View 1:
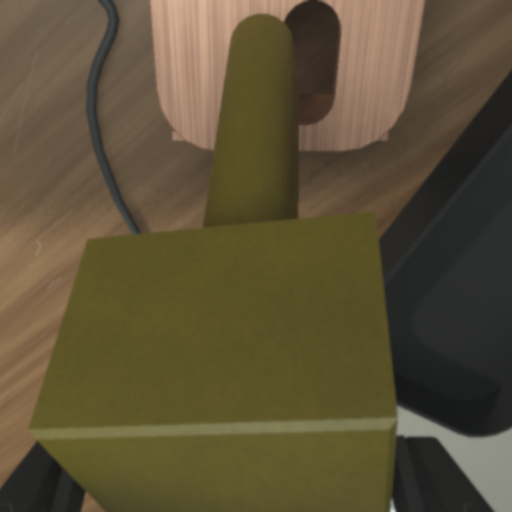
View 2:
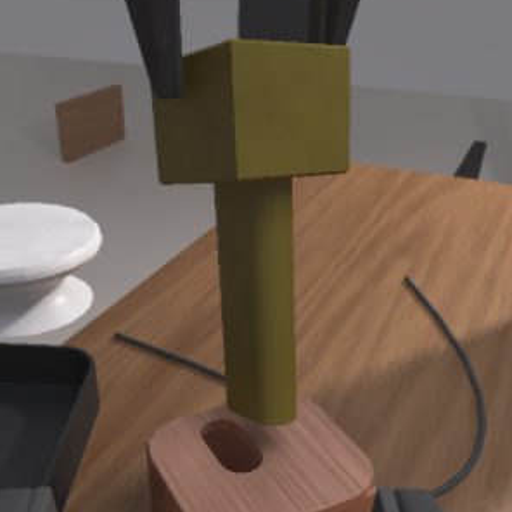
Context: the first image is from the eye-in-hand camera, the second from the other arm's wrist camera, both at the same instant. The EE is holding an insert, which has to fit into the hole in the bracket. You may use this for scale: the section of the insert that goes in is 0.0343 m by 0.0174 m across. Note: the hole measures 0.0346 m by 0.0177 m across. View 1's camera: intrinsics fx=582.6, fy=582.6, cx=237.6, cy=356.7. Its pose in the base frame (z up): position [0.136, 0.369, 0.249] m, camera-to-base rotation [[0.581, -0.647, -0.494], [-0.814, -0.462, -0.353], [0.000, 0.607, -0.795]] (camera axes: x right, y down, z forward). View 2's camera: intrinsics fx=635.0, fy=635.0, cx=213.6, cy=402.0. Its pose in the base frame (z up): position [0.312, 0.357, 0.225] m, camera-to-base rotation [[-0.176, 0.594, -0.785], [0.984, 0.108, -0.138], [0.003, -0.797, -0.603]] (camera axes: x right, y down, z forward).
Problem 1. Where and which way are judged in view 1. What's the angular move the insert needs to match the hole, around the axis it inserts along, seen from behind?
10 degrees clockwise

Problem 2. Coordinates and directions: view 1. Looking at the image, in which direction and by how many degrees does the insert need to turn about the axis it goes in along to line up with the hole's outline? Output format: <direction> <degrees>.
clockwise 10

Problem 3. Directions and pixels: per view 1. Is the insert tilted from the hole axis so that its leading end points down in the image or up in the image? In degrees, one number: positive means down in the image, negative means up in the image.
-17

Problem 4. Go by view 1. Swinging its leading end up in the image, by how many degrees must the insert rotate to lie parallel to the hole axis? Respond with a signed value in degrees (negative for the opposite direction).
-17

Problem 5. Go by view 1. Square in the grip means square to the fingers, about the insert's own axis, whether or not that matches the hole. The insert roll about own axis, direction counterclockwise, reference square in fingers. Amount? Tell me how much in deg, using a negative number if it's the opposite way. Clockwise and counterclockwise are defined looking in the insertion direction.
10

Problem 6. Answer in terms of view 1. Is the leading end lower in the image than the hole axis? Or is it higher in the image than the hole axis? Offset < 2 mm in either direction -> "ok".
ok

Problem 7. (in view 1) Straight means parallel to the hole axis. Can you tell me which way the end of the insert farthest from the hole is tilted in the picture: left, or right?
Left

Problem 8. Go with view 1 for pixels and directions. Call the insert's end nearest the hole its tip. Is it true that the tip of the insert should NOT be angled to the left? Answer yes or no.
no
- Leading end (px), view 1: (265, 76)
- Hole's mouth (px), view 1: (308, 66)
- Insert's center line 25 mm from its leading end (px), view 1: (262, 127)
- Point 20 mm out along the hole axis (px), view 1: (315, 81)
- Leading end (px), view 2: (260, 411)
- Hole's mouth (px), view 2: (230, 445)
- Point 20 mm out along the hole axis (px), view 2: (231, 406)
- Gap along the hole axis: 12.4 mm
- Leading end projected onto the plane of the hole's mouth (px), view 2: (259, 435)
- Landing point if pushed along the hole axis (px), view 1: (264, 67)
